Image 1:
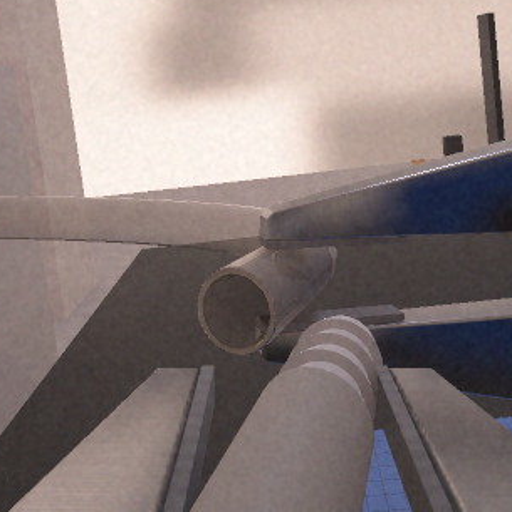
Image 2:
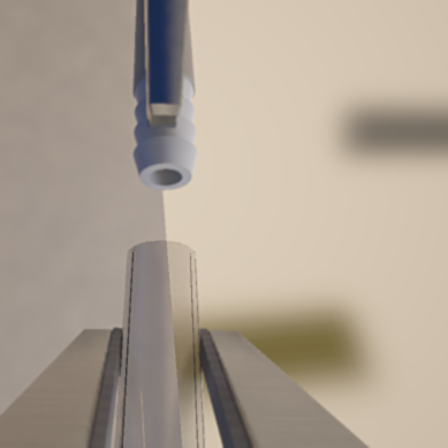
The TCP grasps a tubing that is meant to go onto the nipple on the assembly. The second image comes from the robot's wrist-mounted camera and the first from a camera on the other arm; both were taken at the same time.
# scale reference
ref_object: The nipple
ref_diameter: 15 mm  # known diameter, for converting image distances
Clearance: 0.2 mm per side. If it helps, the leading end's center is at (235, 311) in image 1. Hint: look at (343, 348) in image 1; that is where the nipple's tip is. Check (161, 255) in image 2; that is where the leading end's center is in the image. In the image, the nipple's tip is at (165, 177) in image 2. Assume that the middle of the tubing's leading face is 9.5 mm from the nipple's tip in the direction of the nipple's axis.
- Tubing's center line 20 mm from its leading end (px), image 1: (270, 285)
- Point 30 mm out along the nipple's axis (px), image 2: (168, 320)
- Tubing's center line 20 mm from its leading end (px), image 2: (160, 335)
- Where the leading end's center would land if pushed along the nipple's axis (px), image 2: (161, 221)
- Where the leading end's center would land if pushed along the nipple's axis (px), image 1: (218, 328)
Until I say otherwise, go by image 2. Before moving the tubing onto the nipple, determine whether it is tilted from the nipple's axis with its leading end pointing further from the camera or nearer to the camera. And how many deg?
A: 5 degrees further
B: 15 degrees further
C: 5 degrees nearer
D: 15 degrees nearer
A
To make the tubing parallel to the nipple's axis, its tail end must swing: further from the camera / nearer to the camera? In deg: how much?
5 degrees further
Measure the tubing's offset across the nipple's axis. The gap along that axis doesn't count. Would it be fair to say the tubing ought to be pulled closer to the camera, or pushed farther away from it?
pulled
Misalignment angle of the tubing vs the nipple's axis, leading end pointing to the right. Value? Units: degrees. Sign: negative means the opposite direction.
1
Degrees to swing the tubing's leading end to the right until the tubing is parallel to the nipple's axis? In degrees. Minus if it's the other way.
-1
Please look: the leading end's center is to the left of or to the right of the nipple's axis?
Left
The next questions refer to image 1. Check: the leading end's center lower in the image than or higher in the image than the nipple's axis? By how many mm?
0.8 mm higher
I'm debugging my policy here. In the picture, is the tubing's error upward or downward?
Upward
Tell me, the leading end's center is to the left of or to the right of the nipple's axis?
Left
